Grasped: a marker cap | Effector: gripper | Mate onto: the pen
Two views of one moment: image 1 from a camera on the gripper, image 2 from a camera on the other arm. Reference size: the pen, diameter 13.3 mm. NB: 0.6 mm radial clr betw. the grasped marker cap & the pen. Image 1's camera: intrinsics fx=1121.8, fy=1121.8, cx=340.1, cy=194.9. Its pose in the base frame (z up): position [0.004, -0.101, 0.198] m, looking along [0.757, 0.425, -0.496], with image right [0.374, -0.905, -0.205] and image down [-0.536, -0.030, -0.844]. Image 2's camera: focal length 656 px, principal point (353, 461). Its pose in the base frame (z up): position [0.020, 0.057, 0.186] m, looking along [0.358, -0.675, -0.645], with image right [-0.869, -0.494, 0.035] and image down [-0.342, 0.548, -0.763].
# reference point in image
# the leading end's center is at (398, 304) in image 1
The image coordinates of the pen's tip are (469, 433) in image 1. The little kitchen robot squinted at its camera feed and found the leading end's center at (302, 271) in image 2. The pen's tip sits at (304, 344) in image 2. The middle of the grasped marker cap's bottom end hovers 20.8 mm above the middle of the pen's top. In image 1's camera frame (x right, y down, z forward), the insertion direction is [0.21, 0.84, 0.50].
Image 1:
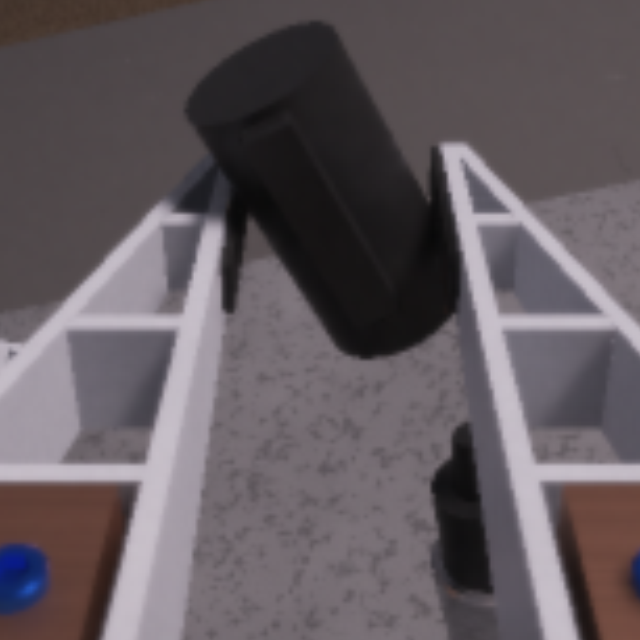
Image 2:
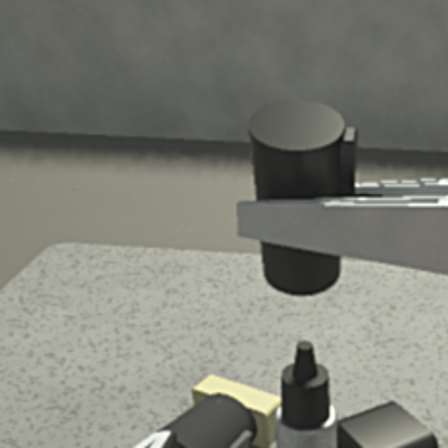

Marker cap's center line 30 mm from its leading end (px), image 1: (269, 87)
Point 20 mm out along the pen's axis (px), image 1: (442, 300)
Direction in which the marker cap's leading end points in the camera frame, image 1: [0.45, 0.75, 0.48]
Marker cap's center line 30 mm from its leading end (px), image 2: (296, 134)
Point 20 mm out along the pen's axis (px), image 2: (303, 265)
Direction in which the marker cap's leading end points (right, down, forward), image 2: [-0.03, 0.57, 0.82]
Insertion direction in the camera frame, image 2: [-0.04, 0.76, 0.64]
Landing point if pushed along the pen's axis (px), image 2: (303, 355)
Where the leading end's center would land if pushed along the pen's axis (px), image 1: (429, 442)
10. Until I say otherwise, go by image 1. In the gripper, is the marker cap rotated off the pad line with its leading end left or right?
Right
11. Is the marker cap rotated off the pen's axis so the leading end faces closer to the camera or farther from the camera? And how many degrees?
Farther, 1°
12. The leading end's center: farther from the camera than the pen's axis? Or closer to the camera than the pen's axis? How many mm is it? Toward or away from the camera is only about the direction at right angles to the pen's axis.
0 mm
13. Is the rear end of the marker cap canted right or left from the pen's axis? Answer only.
Left
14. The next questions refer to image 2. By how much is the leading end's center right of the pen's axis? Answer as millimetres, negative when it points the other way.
0
